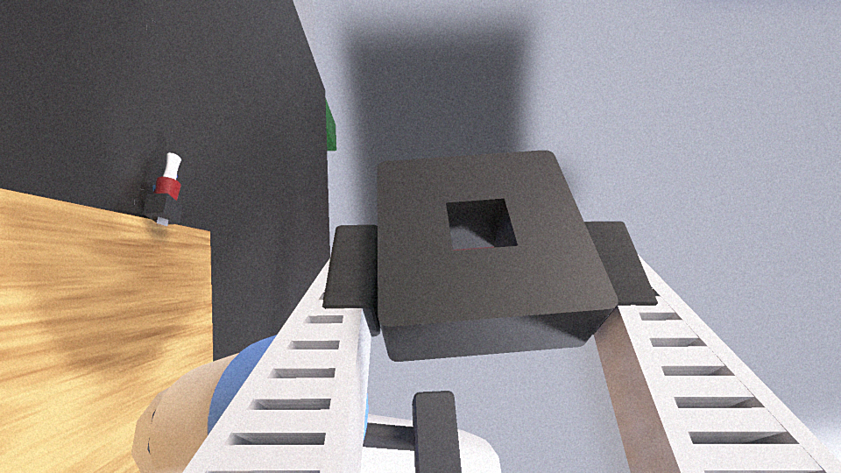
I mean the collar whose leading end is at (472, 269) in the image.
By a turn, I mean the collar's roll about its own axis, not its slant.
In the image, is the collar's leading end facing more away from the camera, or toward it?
away
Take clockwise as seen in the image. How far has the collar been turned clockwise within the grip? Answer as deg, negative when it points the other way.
-4
